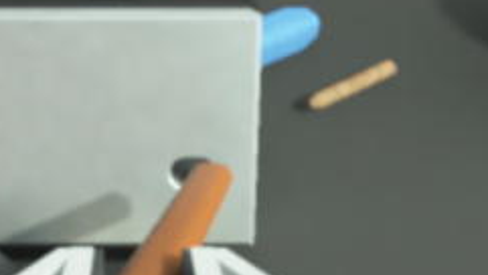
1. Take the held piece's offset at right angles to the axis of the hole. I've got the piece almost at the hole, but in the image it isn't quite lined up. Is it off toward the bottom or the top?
top
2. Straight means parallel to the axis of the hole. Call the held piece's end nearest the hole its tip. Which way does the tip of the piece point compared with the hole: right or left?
Right
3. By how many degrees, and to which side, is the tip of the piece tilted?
13° to the right
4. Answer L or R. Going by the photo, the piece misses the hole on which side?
R
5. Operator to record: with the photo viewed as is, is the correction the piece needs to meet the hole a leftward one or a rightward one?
Leftward
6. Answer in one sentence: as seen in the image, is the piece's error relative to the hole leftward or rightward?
Its error is rightward.
